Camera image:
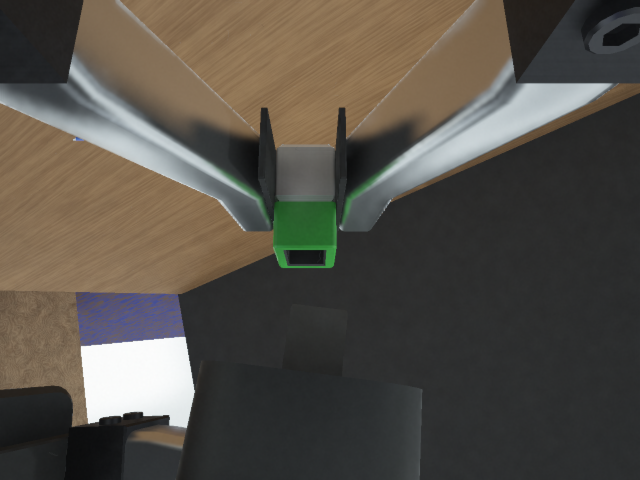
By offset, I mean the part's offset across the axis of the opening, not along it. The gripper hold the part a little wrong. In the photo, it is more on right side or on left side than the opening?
Right side
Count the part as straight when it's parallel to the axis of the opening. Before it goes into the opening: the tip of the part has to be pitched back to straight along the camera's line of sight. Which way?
Toward the lens
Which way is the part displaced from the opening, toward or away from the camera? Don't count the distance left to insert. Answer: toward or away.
toward
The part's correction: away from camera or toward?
Away from the camera.
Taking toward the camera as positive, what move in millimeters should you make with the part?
-27.5 mm
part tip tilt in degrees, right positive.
7
